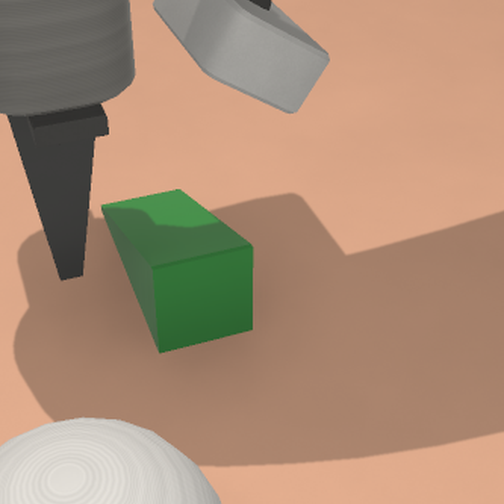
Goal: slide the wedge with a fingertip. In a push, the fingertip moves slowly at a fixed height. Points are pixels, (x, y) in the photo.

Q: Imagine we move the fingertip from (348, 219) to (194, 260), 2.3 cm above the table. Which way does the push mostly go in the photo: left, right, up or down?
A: left

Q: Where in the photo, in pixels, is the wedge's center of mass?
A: (178, 259)

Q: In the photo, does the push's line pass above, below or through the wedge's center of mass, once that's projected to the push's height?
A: Below it

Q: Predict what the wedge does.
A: It slides, and turns clockwise by about 20° (seen from above).
